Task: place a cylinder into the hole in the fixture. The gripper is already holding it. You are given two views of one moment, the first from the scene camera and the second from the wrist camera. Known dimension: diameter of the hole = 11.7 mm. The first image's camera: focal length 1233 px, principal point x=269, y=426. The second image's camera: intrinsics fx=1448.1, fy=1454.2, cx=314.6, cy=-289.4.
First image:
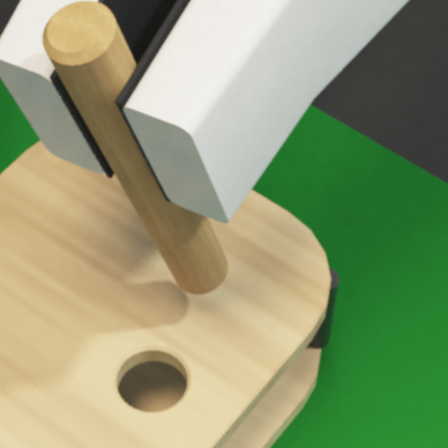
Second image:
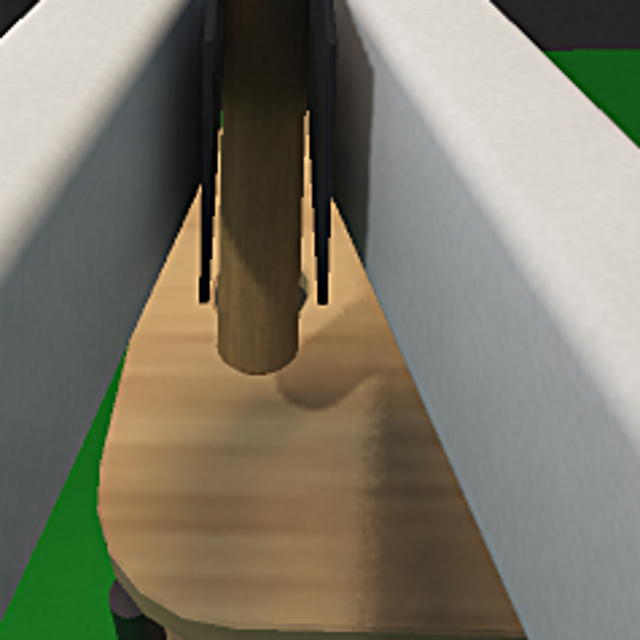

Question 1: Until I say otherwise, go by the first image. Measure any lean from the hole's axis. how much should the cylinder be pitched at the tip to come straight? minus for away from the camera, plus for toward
+7°
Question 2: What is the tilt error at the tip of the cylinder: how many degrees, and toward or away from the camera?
7° away from the camera
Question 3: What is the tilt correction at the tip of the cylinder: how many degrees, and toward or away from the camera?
7° toward the camera
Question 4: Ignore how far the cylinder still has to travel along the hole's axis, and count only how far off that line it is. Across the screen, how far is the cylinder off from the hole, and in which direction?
9 mm to the right
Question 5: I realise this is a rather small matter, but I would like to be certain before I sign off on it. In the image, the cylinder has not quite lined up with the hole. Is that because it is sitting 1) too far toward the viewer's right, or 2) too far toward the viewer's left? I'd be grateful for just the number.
1
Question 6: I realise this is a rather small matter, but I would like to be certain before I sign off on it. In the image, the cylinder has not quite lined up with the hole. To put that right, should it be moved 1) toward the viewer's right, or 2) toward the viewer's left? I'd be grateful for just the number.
2
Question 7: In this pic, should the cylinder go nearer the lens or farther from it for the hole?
Nearer
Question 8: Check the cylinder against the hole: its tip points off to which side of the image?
Right
